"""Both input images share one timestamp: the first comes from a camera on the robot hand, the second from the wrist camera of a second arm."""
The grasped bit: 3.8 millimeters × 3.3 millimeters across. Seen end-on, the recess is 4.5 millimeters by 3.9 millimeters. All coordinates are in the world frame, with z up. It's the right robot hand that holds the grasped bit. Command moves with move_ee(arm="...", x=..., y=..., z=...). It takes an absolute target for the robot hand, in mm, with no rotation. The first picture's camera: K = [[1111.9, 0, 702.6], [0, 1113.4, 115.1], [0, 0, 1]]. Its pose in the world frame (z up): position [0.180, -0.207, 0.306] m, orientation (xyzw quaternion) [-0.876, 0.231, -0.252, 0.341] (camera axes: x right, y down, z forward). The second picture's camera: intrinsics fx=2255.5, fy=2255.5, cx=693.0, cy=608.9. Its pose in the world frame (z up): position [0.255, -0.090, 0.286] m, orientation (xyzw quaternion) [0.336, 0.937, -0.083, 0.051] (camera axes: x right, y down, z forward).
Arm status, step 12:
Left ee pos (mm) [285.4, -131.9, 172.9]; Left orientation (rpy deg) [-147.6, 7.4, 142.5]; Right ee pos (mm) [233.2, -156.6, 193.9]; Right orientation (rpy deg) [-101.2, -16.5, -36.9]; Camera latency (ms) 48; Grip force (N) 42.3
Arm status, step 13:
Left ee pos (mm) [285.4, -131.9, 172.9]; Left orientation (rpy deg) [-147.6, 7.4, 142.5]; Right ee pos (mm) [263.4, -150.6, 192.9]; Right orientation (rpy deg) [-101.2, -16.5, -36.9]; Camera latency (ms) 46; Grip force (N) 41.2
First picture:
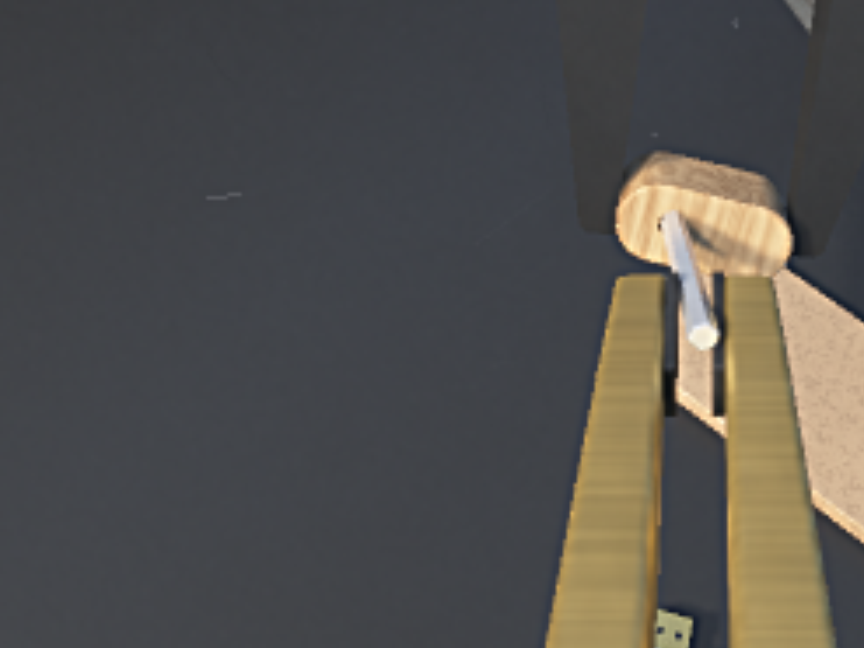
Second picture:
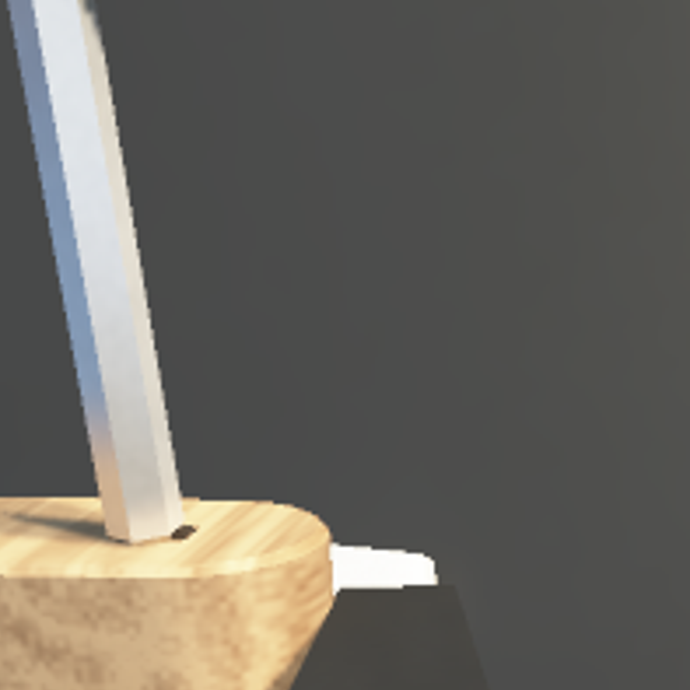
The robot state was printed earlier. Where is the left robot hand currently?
[285.4, -131.9, 172.9]

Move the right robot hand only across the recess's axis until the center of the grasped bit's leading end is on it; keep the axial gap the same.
move_ee(arm="right", x=263.1, y=-150.9, z=192.1)

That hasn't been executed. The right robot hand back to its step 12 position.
move_ee(arm="right", x=233.2, y=-156.6, z=193.9)
